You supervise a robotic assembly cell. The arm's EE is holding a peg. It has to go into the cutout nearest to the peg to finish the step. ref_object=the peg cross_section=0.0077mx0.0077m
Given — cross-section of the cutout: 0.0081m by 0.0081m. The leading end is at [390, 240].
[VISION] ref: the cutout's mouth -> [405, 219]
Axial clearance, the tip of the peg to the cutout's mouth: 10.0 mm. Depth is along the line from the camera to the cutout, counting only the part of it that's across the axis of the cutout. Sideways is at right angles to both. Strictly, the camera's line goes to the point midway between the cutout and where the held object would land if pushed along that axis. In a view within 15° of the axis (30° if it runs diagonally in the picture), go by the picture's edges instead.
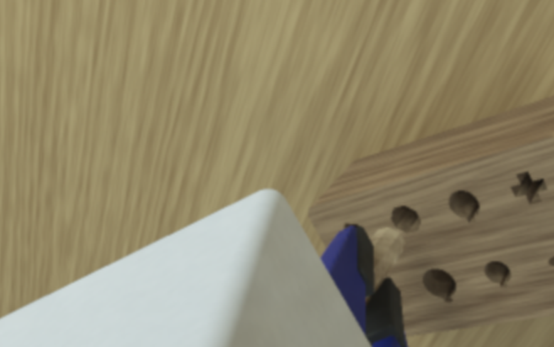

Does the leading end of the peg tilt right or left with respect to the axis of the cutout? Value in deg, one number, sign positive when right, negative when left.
0
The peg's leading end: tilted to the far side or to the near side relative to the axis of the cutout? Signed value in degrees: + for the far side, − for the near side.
0
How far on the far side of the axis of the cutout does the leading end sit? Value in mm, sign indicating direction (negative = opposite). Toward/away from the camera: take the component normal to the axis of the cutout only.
0.1
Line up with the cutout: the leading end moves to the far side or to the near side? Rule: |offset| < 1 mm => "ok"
ok
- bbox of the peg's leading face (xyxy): [377, 228, 403, 252]
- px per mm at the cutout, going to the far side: 3.0
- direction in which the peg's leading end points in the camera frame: [0.41, -0.50, 0.76]
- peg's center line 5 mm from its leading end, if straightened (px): [382, 251]
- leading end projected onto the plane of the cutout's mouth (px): [405, 219]
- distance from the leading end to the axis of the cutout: 0.1 mm
